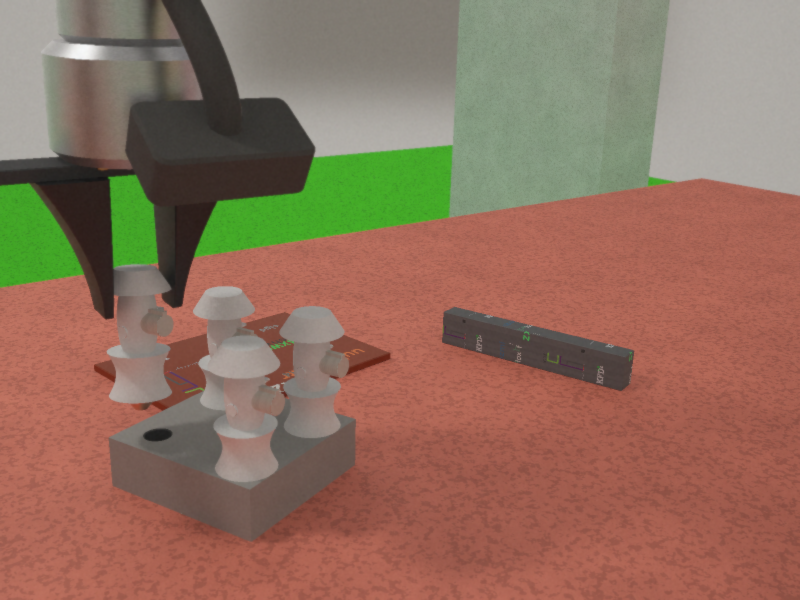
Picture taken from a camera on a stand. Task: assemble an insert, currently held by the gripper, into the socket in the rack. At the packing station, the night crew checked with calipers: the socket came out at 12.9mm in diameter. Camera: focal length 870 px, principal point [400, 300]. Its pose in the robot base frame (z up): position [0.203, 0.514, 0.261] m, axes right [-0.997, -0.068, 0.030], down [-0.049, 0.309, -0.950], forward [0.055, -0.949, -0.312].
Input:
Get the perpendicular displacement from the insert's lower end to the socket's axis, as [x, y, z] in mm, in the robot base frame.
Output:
[-4.4, -7.6, 0.0]

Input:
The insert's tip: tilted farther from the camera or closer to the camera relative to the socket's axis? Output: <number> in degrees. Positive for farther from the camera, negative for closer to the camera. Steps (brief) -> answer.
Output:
Tip at [141, 408]
50 mm back along its center line: [136, 305]
If it were straight, that would be at [134, 308]
The difference has a component of 3.7 px farther from the camera
At about 0.68 px/mm, that's 3.7 / 0.68 = 5.4 mm
Its tail end leans asin(5.4 / 50) = 6° that way, so its tip points closer to the camera
=> -6

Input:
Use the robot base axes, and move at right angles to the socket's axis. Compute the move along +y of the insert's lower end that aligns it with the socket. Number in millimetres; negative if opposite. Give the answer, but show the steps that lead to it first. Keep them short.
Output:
Move right ≈ 6.8 mm, along [-0.94, -0.35, 0.00]
Move farther from the camera ≈ 5.5 mm, along [0.35, -0.94, 0.00]
y: 6.8 × -0.35 + 5.5 × -0.94 = -7.6 mm
=> -7.6

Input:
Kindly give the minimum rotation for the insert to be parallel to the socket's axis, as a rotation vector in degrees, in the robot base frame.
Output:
[-6, -1, 0]

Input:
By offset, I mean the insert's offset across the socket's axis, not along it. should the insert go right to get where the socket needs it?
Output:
yes

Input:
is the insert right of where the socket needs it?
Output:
no

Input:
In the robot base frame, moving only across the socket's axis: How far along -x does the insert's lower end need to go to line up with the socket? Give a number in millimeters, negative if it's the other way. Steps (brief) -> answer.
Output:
Move right ≈ 6.8 mm, along [-0.94, -0.35, 0.00]
Move farther from the camera ≈ 5.5 mm, along [0.35, -0.94, 0.00]
x: 6.8 × -0.94 + 5.5 × 0.35 = -4.5 mm
=> 4.5

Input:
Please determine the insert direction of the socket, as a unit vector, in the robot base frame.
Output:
[0.00, 0.00, -1.00]

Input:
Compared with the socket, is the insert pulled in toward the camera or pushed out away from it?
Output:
Pulled in

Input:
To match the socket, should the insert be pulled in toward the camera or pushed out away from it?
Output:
Pushed out
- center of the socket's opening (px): [157, 434]
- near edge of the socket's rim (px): [158, 440]
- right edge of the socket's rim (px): [171, 433]
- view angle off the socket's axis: 64°
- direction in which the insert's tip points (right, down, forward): [-0.02, 0.98, 0.21]
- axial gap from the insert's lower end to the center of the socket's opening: 17.5 mm
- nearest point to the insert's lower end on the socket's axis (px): [155, 402]
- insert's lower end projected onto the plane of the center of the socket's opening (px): [143, 441]
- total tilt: 6°
